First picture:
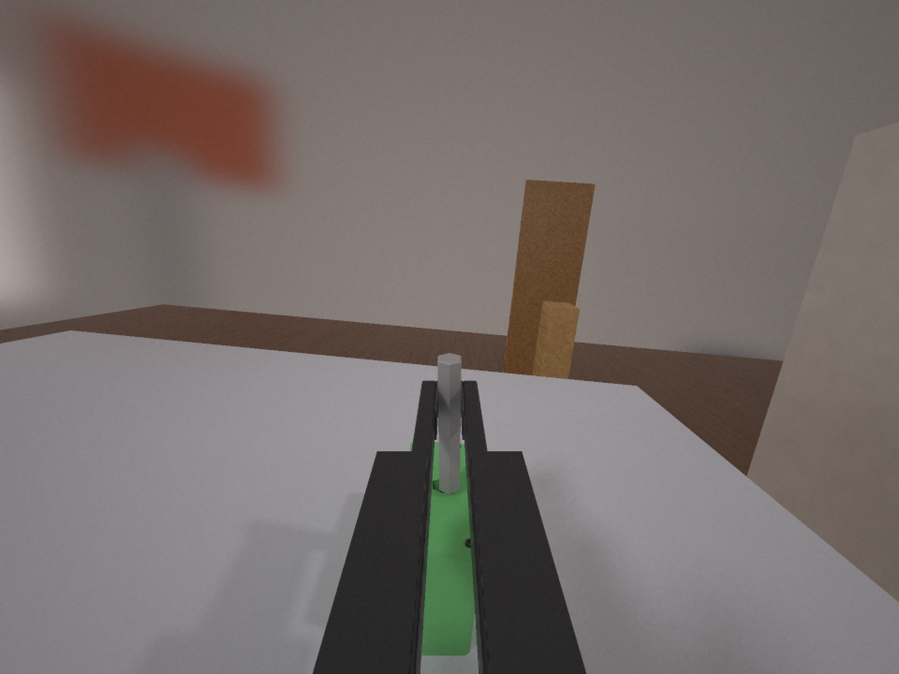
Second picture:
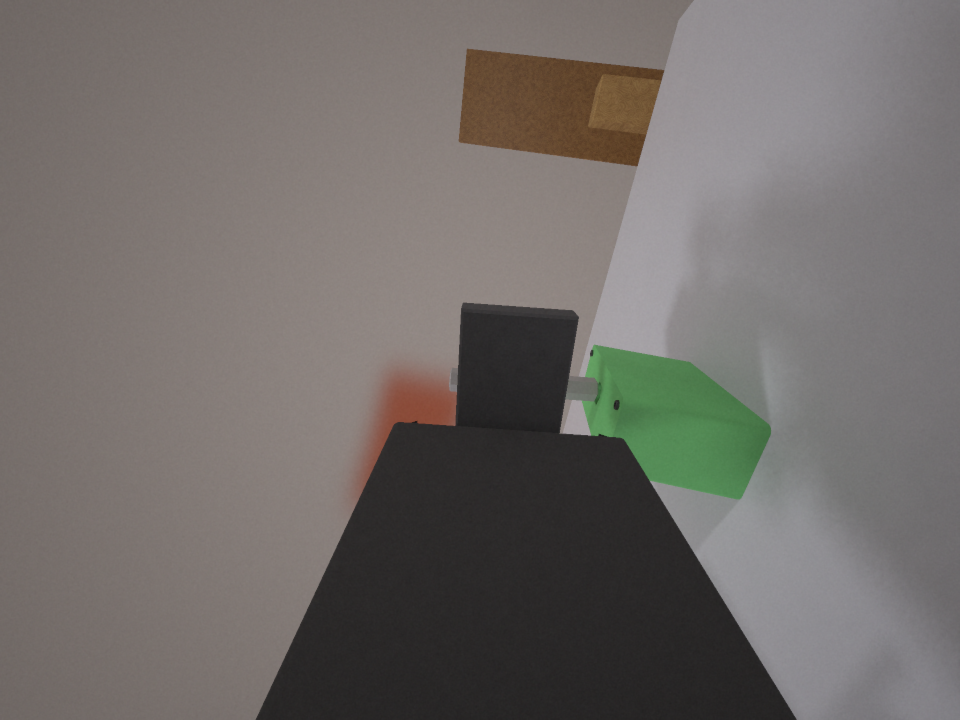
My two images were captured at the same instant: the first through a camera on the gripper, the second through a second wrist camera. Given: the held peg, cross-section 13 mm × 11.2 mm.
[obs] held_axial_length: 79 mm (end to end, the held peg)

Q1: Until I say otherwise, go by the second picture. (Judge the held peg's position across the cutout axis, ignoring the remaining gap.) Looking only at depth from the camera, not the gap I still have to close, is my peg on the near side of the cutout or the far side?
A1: It's on the near side.

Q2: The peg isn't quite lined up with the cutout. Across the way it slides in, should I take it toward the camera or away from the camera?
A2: away

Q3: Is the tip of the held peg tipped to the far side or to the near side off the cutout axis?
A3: far side

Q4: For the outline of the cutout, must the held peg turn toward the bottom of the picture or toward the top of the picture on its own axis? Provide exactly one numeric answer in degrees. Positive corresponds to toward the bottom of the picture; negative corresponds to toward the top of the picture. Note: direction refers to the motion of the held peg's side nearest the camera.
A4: -2

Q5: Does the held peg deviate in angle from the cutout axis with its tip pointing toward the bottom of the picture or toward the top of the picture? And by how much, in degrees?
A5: up, 7°

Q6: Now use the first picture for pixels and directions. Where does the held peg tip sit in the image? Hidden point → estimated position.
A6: [449, 486]

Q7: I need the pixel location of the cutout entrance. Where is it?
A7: [442, 485]

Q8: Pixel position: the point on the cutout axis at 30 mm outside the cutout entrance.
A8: [446, 438]

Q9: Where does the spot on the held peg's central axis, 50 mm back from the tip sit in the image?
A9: [449, 410]

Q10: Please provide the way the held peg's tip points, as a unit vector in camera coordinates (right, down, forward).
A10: [0.00, 0.93, 0.36]

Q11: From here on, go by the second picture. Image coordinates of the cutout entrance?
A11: [597, 393]

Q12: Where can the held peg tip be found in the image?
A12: [595, 389]

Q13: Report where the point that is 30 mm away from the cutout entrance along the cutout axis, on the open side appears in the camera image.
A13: [544, 382]

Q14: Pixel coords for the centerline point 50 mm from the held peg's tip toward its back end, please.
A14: [503, 383]

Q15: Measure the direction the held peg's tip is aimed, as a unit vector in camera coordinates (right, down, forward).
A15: [1.00, 0.07, 0.00]

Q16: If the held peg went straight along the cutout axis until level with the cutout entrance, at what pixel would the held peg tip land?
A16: [600, 390]

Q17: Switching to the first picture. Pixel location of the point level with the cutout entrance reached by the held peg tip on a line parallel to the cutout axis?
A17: [449, 490]

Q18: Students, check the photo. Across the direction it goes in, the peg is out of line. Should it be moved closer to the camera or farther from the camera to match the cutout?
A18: Farther

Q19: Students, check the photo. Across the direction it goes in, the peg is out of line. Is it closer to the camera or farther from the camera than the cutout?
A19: Closer
